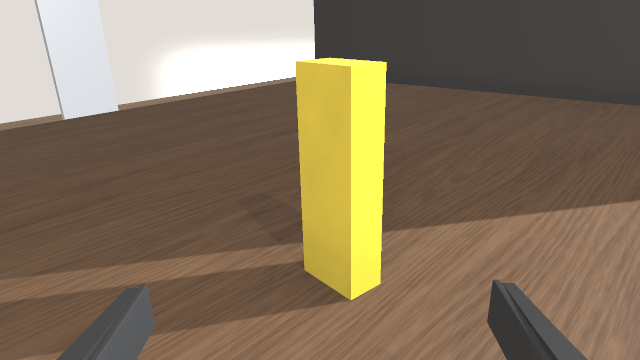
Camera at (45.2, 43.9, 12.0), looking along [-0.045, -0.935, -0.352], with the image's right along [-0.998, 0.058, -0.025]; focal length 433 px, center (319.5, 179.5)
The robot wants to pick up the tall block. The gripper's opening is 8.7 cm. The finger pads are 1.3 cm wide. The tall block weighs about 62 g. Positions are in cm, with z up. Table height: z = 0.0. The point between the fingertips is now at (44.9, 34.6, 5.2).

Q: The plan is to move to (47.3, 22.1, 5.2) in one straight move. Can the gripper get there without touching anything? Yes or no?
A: No

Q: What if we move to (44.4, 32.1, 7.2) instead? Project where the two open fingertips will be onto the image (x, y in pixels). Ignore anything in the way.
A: (183, 195) and (478, 190)
